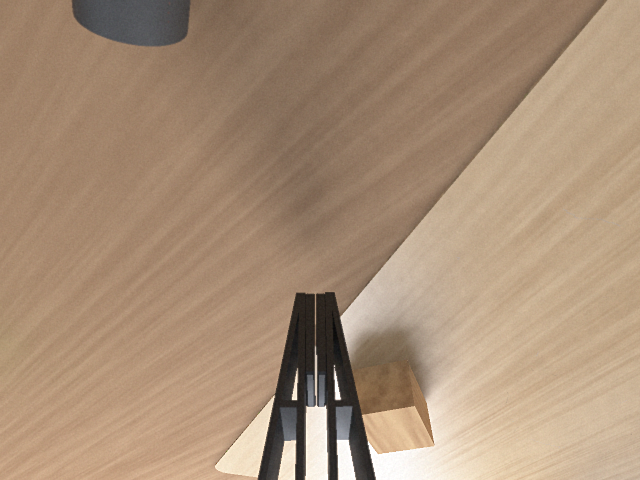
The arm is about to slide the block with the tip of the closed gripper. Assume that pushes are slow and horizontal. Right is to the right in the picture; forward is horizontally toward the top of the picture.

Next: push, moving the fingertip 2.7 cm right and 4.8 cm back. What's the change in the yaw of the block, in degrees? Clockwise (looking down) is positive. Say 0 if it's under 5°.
17

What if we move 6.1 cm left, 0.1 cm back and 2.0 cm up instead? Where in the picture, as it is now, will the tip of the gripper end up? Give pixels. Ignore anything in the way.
[43, 390]

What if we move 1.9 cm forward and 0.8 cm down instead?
[314, 238]
